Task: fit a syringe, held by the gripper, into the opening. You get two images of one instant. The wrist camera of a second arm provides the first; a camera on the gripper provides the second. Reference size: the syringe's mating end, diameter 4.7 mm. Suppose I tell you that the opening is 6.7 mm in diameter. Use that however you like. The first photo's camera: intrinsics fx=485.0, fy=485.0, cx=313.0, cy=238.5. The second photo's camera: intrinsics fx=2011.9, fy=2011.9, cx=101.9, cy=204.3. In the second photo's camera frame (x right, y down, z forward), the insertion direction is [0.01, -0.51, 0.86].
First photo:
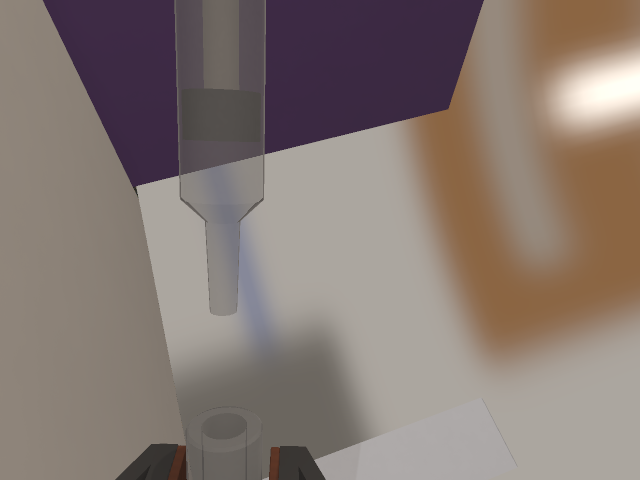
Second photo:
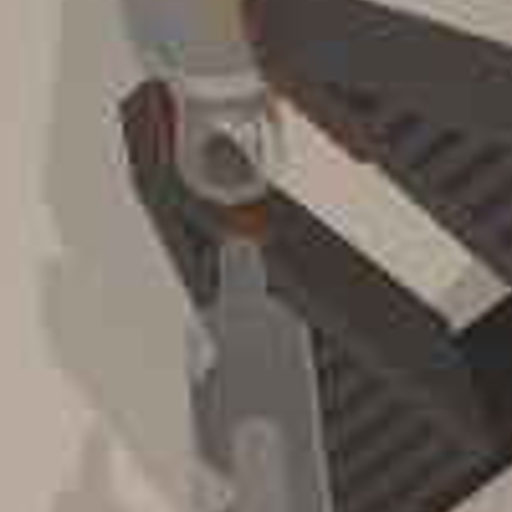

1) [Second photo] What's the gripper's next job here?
It's lined up and straight, so push it straight in.
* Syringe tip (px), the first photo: (223, 310)
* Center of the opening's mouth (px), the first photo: (224, 425)
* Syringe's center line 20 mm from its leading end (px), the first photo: (222, 166)
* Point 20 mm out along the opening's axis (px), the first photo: (223, 296)
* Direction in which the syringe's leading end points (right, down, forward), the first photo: [-0.03, 0.98, 0.21]
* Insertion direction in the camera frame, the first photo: [-0.03, 0.98, 0.21]
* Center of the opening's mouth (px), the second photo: (231, 159)
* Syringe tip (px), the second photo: (239, 251)
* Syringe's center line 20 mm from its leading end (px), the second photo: (249, 372)
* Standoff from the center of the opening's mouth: 17.9 mm
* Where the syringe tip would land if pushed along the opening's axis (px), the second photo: (231, 159)
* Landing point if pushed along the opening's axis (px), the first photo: (224, 425)
